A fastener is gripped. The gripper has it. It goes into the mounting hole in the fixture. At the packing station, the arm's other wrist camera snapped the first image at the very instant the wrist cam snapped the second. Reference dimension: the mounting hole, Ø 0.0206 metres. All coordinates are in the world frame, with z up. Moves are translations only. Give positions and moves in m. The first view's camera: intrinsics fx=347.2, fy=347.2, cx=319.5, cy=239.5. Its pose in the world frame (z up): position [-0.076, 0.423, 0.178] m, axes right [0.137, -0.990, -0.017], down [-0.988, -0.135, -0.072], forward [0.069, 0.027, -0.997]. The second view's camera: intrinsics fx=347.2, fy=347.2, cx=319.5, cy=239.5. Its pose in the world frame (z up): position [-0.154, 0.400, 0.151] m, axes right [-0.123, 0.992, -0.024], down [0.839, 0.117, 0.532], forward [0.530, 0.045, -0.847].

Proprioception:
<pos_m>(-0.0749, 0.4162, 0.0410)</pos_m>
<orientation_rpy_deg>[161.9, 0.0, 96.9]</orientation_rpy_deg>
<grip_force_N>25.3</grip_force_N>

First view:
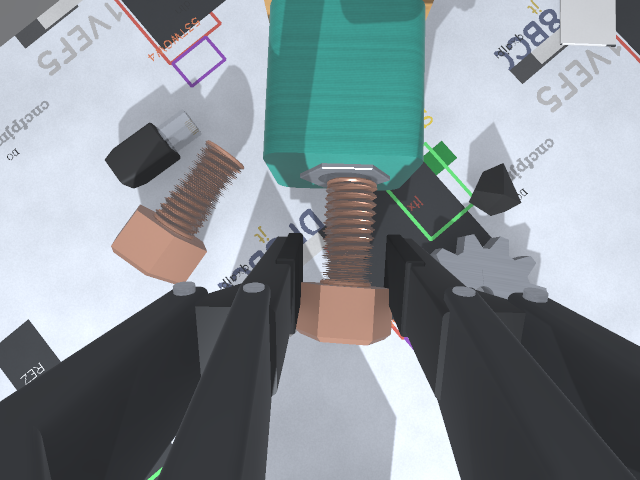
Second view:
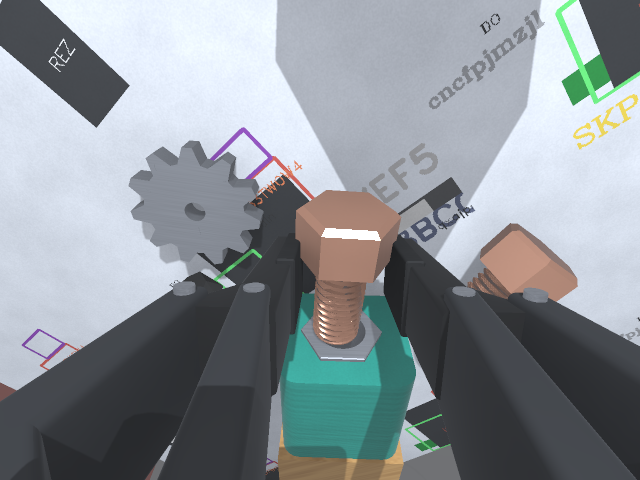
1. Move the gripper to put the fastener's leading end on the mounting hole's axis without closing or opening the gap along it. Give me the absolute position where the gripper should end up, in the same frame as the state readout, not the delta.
(-0.0752, 0.4189, 0.0405)
